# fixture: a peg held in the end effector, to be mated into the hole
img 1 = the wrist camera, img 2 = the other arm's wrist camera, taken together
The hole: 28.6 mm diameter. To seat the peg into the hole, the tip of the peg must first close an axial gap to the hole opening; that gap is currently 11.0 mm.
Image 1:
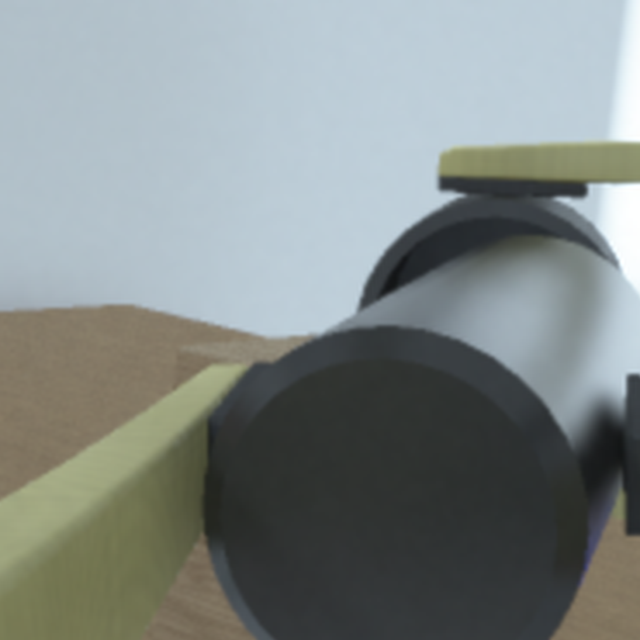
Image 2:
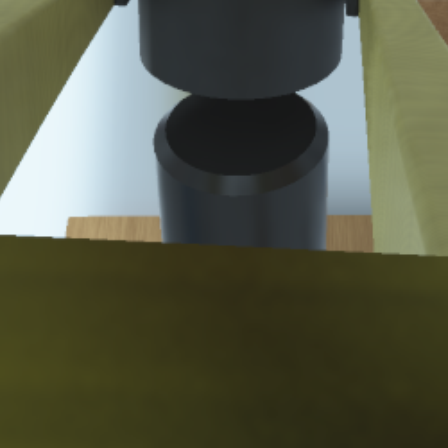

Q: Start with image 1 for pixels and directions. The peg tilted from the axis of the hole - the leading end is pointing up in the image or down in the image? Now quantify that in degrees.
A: 1 degree up
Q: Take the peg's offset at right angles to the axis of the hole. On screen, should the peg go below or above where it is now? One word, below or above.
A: above
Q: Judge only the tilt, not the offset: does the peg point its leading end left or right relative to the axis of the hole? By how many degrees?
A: 7 degrees right
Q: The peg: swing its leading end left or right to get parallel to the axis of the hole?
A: left
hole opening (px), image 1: (494, 340)
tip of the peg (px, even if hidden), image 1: (534, 362)
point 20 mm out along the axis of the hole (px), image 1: (482, 367)
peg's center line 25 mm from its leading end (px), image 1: (494, 407)
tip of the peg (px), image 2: (241, 124)
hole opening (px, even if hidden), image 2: (241, 48)
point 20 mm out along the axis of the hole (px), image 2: (240, 154)
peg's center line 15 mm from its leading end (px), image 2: (243, 195)
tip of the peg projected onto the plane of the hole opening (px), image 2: (242, 63)
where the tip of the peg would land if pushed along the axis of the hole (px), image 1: (538, 347)
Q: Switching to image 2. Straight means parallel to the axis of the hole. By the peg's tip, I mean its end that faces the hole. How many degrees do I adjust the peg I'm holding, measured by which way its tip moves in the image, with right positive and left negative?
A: 2°
